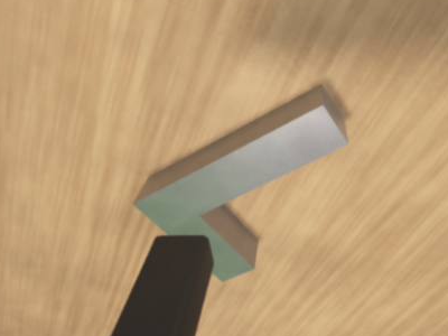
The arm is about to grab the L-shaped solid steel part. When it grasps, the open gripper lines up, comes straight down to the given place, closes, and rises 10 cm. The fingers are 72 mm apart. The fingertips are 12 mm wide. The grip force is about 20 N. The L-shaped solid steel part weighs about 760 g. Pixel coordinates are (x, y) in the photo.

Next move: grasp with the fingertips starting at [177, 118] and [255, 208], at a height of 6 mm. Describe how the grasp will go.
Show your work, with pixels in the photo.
Way in: clear.
The fingers overlap it by 16 mm from their tips.
Width at the pads: 24 mm
Once gripped, the pads press on it head-on.
Weight: about 760 g
Center of mass: [230, 187], 12 mm horizontally from the middle of where it's gripped
The pads can hold that.
Answer: It's held firmly, and lifts cleanly.
